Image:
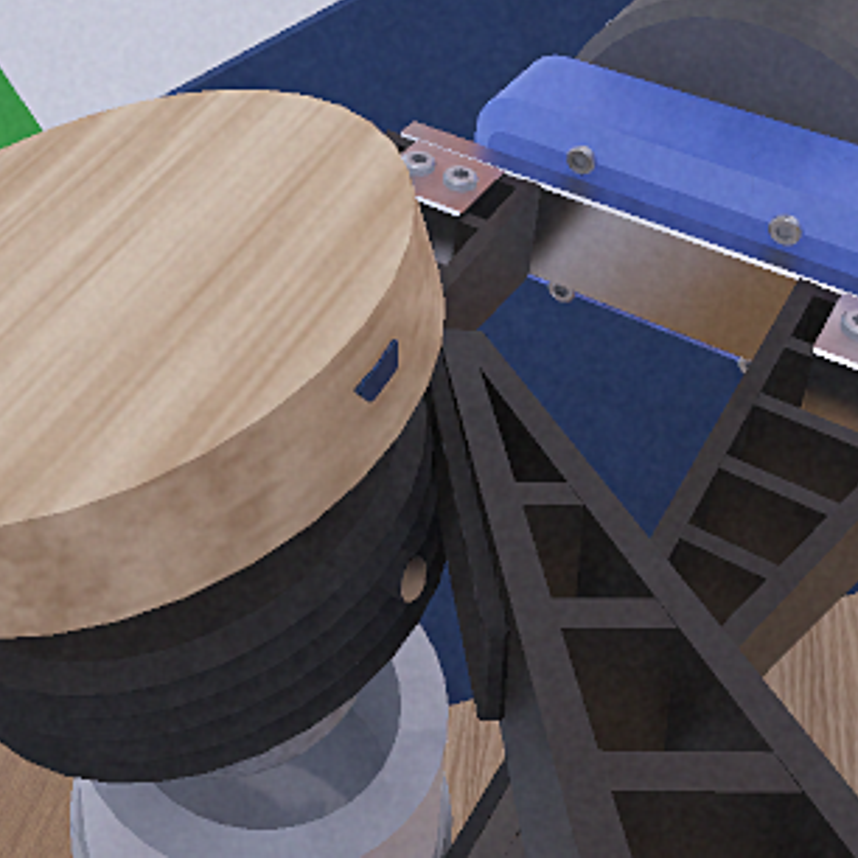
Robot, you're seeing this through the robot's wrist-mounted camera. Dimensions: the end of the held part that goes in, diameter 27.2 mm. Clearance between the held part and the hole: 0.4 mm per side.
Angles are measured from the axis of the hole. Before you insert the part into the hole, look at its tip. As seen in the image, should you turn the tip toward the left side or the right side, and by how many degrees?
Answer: The left side, 17 degrees
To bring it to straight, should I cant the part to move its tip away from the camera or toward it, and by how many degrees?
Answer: Tip away from the camera, 4°
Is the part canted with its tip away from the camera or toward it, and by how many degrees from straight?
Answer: Tip toward the camera, 4°
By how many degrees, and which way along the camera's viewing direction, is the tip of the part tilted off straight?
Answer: 4° toward the camera
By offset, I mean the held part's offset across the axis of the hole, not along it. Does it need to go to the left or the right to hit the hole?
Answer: right
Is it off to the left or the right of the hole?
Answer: left
